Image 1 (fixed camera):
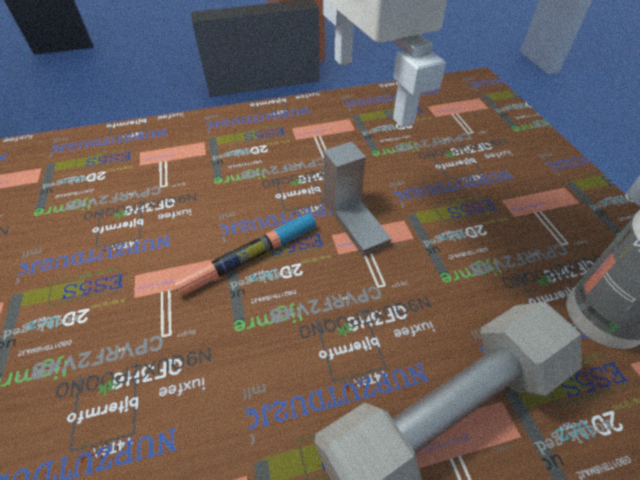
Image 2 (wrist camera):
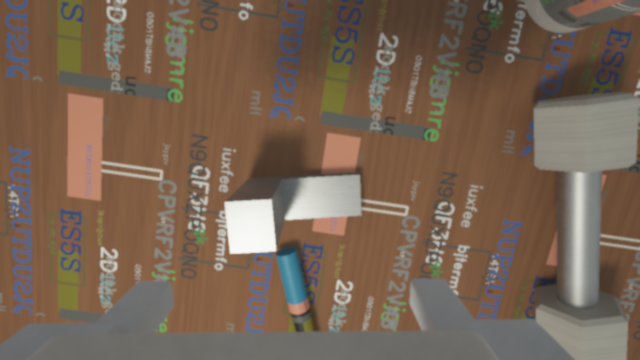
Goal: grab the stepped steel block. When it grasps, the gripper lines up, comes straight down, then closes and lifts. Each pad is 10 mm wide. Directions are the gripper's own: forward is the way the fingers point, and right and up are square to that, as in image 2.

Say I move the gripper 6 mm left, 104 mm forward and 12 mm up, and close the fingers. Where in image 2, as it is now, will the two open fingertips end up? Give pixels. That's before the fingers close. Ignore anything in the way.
(230, 189) and (358, 187)

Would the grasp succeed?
Yes

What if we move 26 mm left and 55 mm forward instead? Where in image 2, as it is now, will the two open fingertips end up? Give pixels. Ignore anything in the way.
(167, 235) and (327, 233)

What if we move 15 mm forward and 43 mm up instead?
(180, 161) and (403, 159)

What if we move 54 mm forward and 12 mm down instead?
(221, 258) and (380, 257)

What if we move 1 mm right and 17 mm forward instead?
(195, 269) and (399, 267)
